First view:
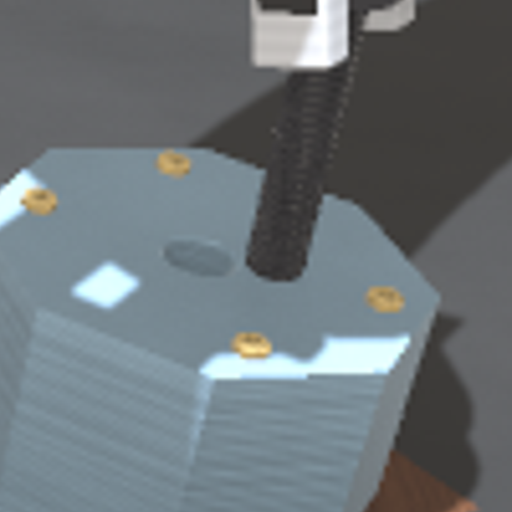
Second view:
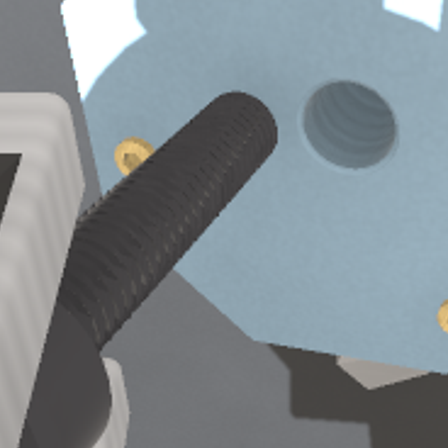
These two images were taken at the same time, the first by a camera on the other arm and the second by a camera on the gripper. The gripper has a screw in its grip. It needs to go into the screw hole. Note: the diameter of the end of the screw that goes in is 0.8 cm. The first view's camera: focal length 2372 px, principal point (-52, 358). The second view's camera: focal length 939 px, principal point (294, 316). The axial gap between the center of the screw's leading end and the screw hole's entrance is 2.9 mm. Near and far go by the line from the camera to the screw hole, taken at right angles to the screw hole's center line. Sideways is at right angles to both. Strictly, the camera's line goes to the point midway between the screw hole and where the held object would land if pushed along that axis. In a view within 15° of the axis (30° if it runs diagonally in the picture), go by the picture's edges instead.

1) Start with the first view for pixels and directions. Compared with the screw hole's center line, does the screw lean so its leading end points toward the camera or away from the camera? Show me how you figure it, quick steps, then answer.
Leading end at (274, 265)
20 mm back along its center line: (305, 136)
If it were straight, that would be at (312, 129)
The difference has a component of 8.0 px toward the camera
At about 3.33 px/mm, that's 8.0 / 3.33 = 2.4 mm
Its back end leans asin(2.4 / 20) = 7° that way, so its leading end points away from the camera
Answer: away

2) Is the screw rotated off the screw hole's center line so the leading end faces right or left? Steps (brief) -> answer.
Leading end at (274, 265)
20 mm back along its center line: (305, 136)
If it were straight, that would be at (312, 129)
The difference has a component of 5.6 px left
At about 8.06 px/mm, that's 5.6 / 8.06 = 0.7 mm
Its back end leans asin(0.7 / 20) = 2° that way, so its leading end points right
Answer: right

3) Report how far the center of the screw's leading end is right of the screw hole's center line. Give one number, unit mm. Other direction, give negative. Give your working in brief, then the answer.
Leading end at (274, 265), screw hole at (200, 255)
Gap along the axis ≈ 2.9 mm
Pushed straight in, it lands at (269, 284)
Its miss has a component of 74.1 px right
Scale that way ≈ 7.67 px/mm
Offset = 74.1 / 7.67 = 9.7 mm
Answer: 9.7
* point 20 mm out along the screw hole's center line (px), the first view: (235, 121)
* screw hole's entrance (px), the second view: (347, 129)
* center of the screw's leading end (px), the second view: (241, 128)
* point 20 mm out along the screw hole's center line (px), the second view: (282, 242)
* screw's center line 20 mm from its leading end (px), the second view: (155, 214)
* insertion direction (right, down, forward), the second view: [0.31, -0.62, 0.72]
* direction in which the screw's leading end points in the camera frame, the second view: [0.31, -0.52, 0.80]
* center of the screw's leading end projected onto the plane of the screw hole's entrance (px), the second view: (251, 114)

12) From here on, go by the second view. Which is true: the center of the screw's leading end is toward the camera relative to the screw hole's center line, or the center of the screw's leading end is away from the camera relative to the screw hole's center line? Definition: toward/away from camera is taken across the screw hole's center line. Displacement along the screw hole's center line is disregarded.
away

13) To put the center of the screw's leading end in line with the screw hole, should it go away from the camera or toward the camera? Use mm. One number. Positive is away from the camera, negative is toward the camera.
-5.0
